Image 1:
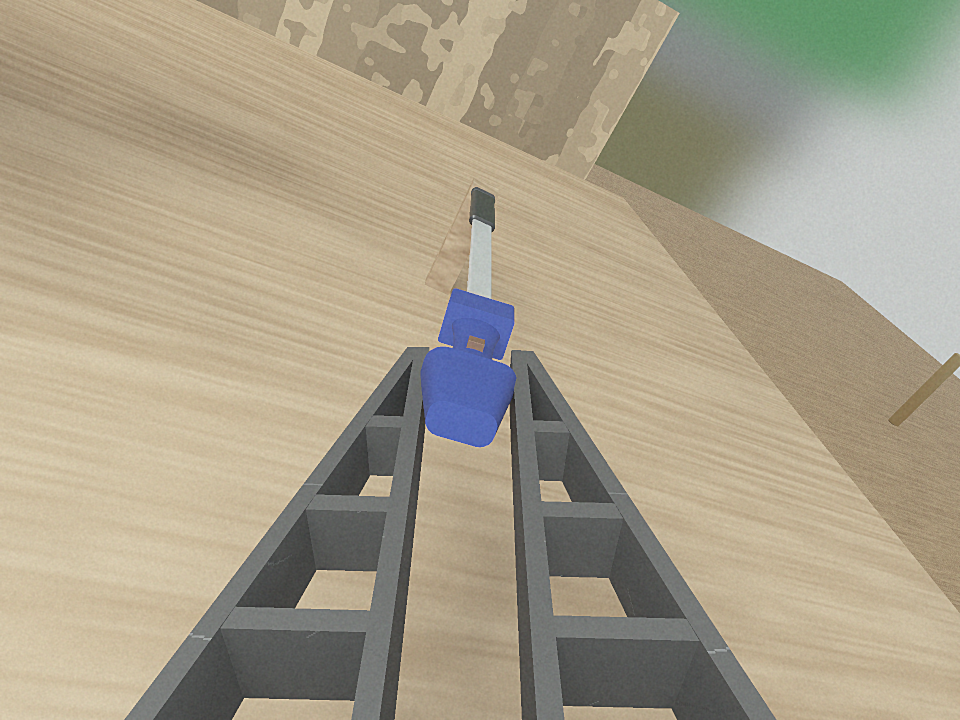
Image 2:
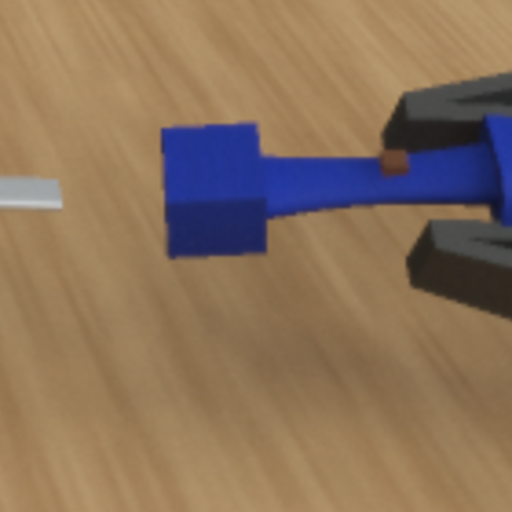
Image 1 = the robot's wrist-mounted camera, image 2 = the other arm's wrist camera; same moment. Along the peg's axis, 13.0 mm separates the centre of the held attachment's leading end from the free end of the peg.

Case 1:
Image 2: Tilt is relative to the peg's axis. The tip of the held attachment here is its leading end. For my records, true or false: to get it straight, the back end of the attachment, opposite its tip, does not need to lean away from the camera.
False
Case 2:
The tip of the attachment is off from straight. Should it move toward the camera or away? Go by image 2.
toward
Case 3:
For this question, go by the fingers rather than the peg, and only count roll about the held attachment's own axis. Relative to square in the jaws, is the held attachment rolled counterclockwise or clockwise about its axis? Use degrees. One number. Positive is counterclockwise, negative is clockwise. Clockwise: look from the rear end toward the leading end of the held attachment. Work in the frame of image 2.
-14.6
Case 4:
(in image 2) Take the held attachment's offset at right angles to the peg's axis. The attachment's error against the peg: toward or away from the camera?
Toward
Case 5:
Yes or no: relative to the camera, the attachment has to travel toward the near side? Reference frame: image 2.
No
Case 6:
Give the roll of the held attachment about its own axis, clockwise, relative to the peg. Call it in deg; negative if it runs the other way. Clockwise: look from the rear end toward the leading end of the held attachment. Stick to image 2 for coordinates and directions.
-9.3
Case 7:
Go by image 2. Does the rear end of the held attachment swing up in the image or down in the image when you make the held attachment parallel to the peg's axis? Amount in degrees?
Down, 5.1°
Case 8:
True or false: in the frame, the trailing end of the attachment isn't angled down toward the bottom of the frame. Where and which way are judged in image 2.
True
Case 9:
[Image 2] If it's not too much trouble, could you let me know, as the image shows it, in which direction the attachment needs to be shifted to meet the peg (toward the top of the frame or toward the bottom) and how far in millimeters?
Toward the bottom of the frame, 1 mm
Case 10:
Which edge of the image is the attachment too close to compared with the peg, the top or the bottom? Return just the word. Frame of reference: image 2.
top
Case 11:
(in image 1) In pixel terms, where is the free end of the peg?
[479, 296]
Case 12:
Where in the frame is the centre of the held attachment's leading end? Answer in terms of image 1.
[478, 315]
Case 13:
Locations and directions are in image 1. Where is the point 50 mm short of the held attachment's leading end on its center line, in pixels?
[464, 401]
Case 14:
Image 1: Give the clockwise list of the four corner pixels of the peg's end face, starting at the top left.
[468, 288], [492, 299], [489, 304], [466, 293]
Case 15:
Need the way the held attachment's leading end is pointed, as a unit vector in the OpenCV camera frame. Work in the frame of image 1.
[0.04, -0.34, 0.94]
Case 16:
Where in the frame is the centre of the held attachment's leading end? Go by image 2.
[163, 192]
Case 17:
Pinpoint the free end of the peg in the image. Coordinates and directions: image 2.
[59, 195]
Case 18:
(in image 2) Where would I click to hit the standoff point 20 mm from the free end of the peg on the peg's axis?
[217, 200]
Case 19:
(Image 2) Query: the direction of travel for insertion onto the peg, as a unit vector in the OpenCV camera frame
[-0.99, -0.03, -0.11]
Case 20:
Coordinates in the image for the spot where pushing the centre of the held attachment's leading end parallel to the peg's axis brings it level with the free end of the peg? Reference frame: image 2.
[60, 189]
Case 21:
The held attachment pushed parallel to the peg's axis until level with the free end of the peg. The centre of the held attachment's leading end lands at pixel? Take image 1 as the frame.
[479, 291]
